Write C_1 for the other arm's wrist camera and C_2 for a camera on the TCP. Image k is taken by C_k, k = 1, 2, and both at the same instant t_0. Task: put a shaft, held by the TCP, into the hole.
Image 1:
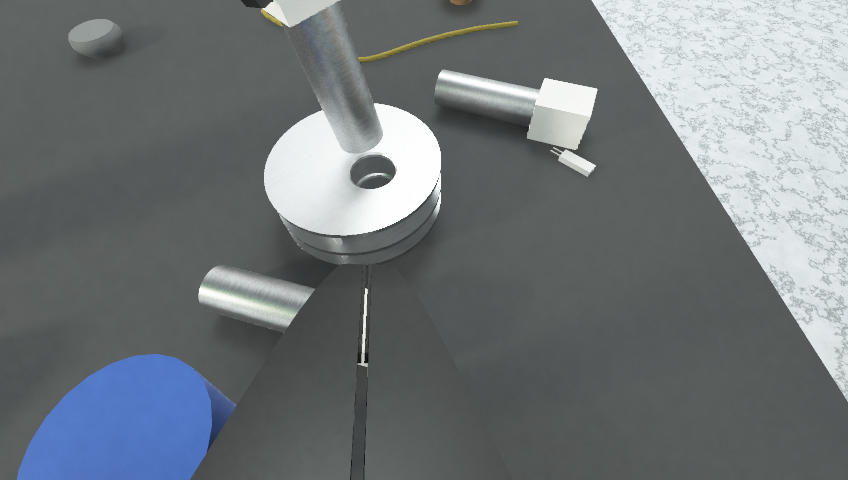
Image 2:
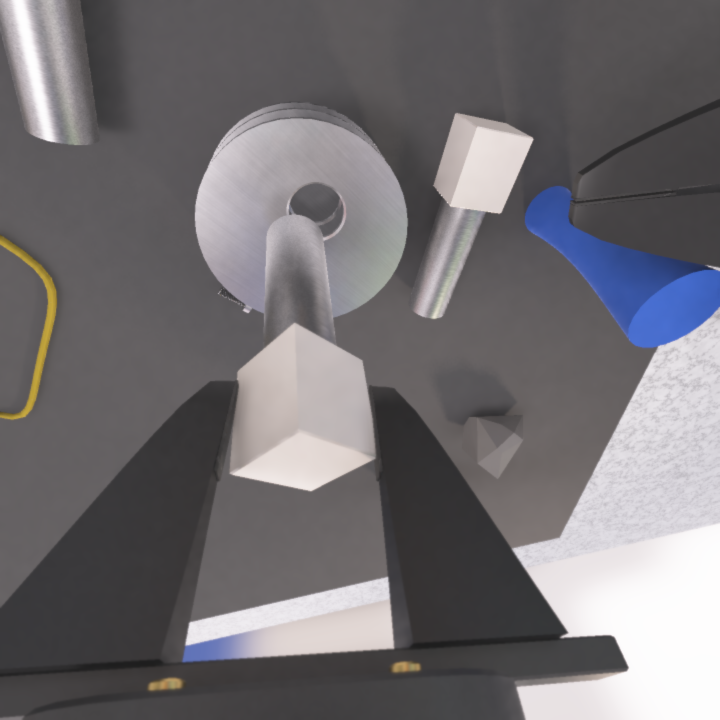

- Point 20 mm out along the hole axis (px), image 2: (319, 231)
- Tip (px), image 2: (295, 240)
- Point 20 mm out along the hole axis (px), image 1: (366, 143)
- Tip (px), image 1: (361, 137)
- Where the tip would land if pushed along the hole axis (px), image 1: (365, 155)
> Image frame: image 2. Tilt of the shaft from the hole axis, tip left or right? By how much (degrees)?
0.8° right
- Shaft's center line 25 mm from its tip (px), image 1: (345, 99)
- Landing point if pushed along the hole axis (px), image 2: (294, 227)
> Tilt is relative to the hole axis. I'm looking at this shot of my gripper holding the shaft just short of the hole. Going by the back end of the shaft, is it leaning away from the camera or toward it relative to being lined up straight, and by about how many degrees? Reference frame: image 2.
Away from the camera, 8.3°
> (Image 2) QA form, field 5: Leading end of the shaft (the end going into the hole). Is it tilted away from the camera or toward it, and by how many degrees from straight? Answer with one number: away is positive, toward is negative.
-8.3°
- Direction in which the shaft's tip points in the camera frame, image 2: [-0.13, -0.78, 0.61]
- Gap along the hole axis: 13.9 mm
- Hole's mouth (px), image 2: (316, 213)
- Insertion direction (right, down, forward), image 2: [-0.15, -0.68, 0.72]
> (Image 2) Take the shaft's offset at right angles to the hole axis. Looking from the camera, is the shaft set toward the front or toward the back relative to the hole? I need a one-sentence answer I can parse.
It is set toward the back.
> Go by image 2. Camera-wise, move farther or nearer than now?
Nearer
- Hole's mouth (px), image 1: (372, 169)
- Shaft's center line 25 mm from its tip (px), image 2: (296, 275)
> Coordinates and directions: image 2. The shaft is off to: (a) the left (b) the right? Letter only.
a
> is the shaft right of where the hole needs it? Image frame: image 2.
no
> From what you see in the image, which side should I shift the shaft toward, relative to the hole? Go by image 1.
The right
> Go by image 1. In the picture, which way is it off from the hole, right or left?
left
